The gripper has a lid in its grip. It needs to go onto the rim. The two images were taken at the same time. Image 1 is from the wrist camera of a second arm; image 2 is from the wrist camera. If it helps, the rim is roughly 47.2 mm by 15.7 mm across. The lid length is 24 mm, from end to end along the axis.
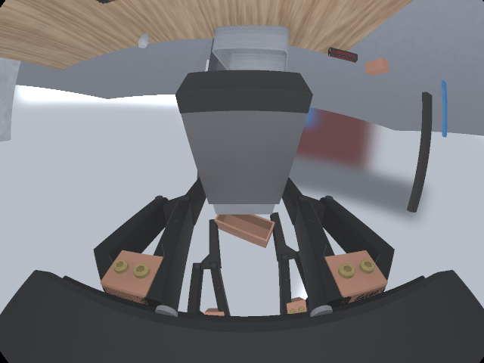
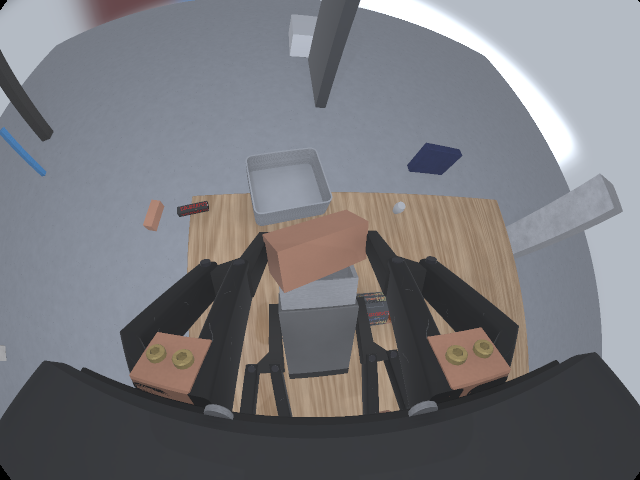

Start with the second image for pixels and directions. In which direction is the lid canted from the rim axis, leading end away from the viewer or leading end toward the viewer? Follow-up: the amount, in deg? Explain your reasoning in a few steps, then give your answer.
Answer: If it were straight, the lid would be seen about 54° from end-on
It's seen about 54° from end-on
Its rear end leans 54 - 54 = 0°
=> 0 degrees
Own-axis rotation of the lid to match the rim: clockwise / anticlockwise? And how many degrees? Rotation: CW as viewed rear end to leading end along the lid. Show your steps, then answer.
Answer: Across its leading end, its midline runs from (276, 282) to (355, 251)
Matched to the rim, that would run from (272, 271) to (364, 261)
So it's rolled about 24° anticlockwise
=> clockwise, 24 degrees
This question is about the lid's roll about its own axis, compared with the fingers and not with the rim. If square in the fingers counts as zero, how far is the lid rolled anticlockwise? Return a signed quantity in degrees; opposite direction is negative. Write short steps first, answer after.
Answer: Across its leading end, its midline runs from (276, 282) to (355, 251)
Square in the fingers, that would run from (273, 268) to (365, 264)
So it's rolled about 31° anticlockwise
=> 31
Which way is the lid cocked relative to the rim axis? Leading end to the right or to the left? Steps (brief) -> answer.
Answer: Leading end at (319, 266)
20 mm back along its center line: (317, 234)
If it were straight, that would be at (319, 234)
The difference has a component of 2.1 px to the left
At about 1.98 px/mm, that's 2.1 / 1.98 = 1.1 mm
Its rear end leans asin(1.1 / 20) = 3° that way, so its leading end points to the right
=> right
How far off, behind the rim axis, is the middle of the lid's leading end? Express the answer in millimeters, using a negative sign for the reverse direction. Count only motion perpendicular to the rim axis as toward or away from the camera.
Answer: -9.4
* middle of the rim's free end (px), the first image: (244, 206)
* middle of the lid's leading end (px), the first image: (244, 221)
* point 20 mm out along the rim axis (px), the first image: (244, 215)
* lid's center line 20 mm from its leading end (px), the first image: (245, 228)
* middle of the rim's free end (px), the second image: (317, 272)
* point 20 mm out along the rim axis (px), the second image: (317, 244)
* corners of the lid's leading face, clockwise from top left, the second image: (269, 273), (346, 244), (366, 259), (284, 293)
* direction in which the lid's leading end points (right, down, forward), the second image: [0.04, 0.87, 0.49]
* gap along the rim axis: 11.5 mm
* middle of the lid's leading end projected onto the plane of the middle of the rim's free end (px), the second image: (319, 282)
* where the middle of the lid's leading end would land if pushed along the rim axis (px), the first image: (244, 216)
